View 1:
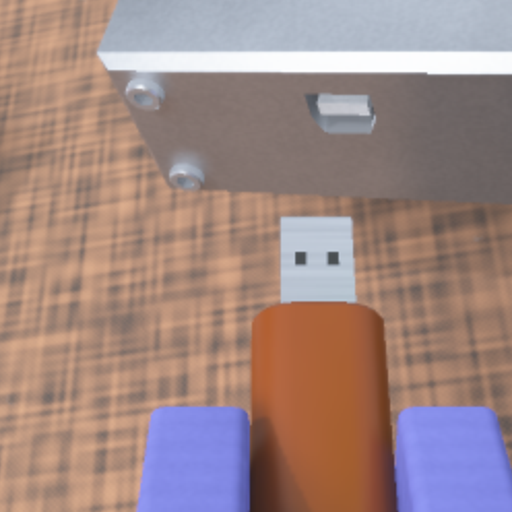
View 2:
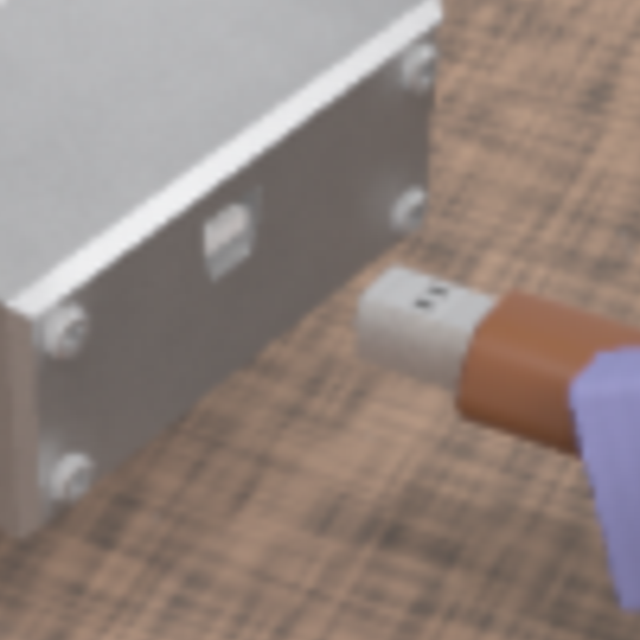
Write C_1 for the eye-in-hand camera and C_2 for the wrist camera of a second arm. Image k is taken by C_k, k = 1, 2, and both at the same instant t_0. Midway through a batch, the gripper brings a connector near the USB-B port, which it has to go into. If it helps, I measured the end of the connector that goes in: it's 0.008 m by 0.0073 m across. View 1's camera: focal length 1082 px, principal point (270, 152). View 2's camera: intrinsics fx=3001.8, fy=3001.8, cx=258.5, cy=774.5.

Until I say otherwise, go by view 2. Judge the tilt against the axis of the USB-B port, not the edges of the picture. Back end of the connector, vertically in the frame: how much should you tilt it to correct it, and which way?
8°, down

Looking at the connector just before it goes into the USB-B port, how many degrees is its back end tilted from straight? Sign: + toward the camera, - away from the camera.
-10°
